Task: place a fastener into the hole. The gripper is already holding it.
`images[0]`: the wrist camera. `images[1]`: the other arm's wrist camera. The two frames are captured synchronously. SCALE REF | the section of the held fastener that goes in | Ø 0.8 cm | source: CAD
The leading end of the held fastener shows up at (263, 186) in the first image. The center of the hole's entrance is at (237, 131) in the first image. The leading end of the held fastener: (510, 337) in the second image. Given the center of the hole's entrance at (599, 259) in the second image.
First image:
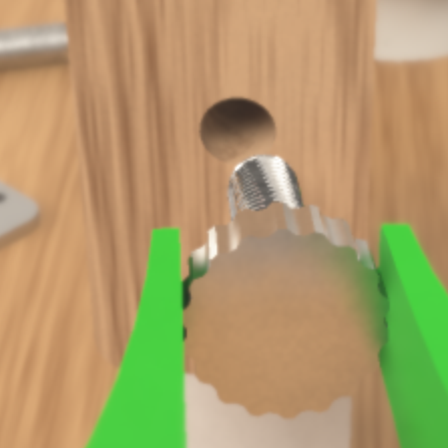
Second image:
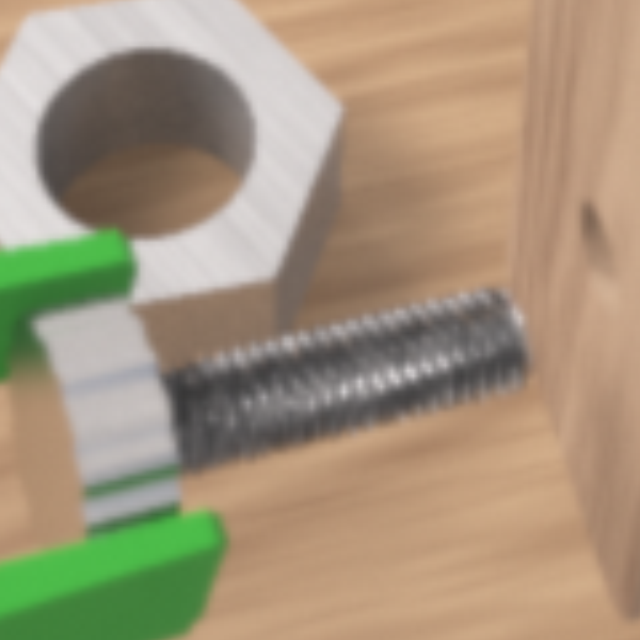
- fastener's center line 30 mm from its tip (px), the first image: (281, 301)
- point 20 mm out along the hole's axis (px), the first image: (229, 228)
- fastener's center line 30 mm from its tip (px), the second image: (120, 436)
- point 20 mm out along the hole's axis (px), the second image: (341, 323)
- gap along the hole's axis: 0.78 cm
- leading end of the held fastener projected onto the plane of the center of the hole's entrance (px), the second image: (610, 312)
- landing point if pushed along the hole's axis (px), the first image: (265, 150)

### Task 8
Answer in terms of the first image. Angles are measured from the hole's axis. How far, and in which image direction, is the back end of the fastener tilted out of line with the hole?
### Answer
4° to the right

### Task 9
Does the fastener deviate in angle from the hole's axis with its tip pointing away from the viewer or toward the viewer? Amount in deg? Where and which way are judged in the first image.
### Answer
away, 11 deg

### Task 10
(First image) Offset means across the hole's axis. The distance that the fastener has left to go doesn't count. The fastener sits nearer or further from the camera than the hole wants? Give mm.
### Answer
Further, 2.2 mm.

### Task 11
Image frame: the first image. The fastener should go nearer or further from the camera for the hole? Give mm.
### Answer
Nearer, 2.2 mm.

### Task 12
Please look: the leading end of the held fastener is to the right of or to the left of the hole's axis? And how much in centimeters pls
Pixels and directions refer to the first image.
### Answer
right, 0.33 cm

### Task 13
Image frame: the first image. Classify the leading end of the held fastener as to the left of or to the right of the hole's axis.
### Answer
right

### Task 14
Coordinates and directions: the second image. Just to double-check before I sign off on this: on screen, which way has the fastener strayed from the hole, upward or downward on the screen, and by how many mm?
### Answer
Downward, 3.9 mm

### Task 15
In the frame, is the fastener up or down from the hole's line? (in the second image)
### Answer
It's down from the line in the frame.
